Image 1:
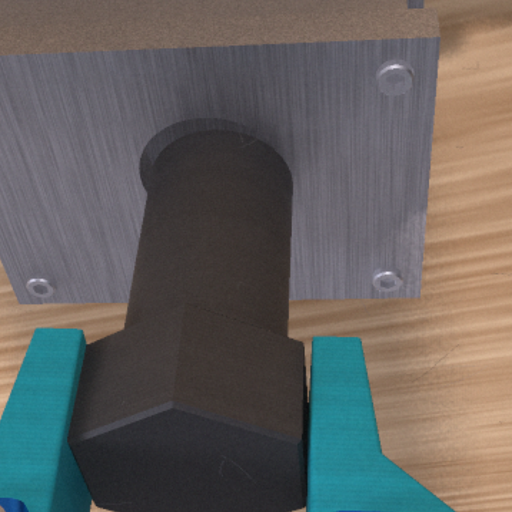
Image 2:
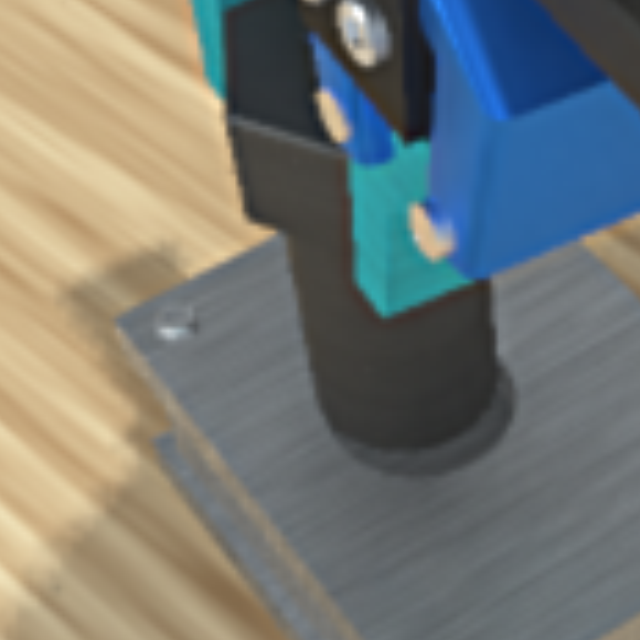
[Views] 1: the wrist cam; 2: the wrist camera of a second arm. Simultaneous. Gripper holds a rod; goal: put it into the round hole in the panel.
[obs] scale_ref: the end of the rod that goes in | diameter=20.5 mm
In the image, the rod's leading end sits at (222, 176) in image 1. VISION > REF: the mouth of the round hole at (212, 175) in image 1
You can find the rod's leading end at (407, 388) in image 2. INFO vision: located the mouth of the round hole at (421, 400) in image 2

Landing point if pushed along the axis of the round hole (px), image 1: (223, 172)
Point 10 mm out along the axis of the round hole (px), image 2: (414, 343)
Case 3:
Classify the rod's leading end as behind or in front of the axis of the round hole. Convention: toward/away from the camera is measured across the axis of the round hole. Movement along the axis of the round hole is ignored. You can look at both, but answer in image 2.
Behind
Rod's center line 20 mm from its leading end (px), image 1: (212, 278)
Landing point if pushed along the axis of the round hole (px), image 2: (408, 393)
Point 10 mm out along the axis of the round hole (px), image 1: (206, 223)
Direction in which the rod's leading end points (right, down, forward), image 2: [0.03, 0.56, 0.83]
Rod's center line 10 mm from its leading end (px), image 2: (399, 331)
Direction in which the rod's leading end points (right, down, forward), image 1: [0.05, -0.77, 0.63]
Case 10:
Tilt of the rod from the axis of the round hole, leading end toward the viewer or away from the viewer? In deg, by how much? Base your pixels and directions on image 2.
0 deg
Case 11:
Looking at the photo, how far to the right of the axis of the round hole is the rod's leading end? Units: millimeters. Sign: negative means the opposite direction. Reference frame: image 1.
2
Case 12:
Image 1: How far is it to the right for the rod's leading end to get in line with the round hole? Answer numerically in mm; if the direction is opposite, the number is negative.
-2
